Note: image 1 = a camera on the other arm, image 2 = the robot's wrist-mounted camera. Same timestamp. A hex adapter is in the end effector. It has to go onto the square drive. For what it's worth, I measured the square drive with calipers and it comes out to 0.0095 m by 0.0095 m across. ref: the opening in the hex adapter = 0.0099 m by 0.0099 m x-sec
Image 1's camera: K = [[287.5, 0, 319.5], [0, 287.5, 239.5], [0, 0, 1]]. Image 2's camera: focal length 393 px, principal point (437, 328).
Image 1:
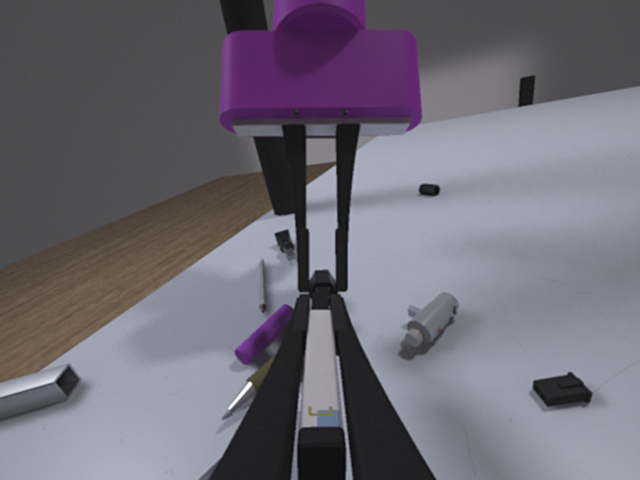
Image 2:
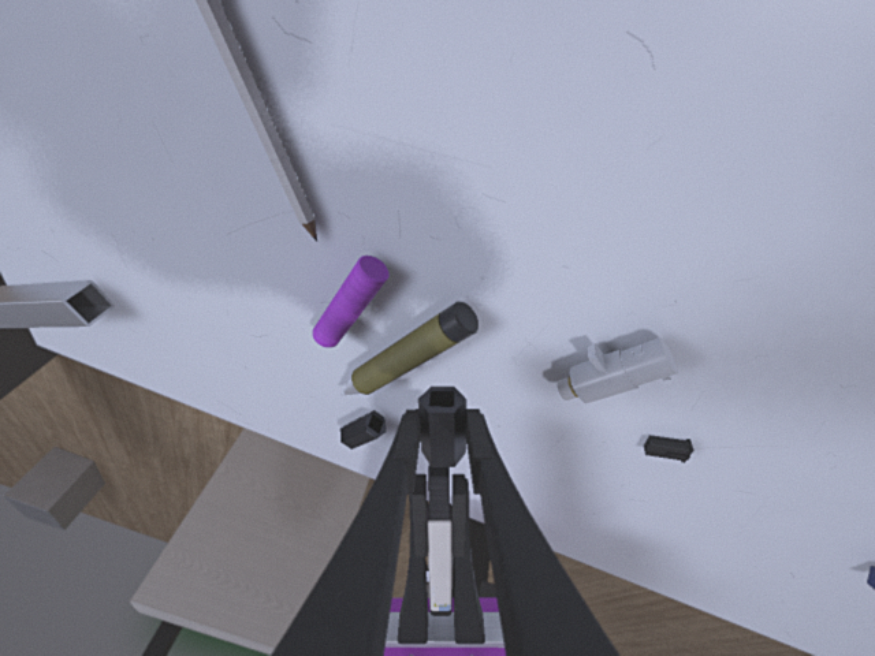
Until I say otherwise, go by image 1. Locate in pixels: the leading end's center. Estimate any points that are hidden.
(323, 294)

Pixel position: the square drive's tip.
(320, 299)

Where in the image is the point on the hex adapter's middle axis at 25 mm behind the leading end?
(322, 282)

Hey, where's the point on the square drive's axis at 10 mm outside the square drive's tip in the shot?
(320, 293)

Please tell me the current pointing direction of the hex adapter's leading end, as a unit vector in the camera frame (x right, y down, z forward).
[0.02, 0.17, -0.99]

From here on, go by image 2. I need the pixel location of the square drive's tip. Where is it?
(438, 469)

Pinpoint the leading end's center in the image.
(443, 452)

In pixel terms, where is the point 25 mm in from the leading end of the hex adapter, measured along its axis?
(442, 405)

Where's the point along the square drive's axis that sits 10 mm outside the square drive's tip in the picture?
(438, 452)

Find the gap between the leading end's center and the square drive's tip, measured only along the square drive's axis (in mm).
9.3 mm

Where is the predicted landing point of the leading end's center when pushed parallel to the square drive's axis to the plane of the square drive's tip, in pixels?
(444, 468)

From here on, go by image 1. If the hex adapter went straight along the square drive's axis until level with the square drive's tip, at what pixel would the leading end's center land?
(323, 300)

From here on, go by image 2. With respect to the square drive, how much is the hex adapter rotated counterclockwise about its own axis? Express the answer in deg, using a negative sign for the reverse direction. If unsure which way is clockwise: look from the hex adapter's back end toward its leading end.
-2

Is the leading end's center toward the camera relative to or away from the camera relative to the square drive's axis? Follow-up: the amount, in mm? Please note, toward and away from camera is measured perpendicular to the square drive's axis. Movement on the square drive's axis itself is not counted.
Away, 0.4 mm

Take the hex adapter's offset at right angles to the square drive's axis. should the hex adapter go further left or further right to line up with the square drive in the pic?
further left

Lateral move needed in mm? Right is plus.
-2.2 mm
